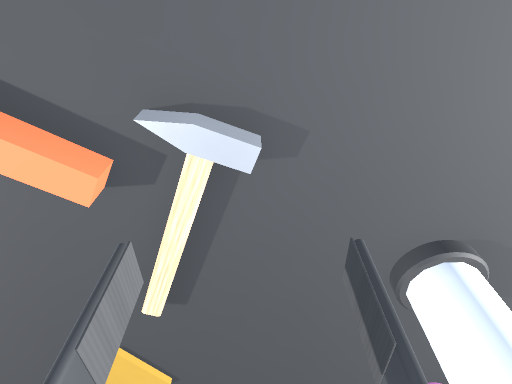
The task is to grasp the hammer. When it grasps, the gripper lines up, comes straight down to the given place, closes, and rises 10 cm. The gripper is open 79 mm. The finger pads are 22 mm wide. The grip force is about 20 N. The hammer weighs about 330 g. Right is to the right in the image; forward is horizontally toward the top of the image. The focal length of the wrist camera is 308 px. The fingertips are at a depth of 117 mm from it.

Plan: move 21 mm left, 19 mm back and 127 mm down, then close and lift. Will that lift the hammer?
Yes.

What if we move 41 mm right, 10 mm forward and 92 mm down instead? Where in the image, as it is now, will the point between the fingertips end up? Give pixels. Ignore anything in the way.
(312, 139)

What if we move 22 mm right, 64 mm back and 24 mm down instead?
(286, 311)

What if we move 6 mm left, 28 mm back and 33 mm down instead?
(233, 253)

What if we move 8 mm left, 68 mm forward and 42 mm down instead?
(218, 47)
